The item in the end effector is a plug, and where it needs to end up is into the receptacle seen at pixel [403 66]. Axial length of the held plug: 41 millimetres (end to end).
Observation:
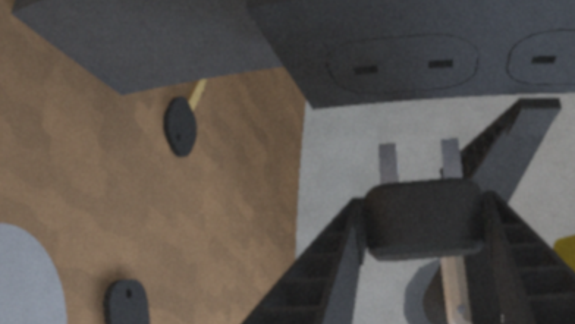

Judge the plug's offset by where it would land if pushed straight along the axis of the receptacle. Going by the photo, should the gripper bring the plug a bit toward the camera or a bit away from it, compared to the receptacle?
A bit toward the camera, 38.6 mm.
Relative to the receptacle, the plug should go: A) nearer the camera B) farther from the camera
A
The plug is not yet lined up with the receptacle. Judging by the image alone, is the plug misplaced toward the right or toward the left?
Toward the right
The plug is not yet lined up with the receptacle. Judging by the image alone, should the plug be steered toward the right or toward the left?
Toward the left
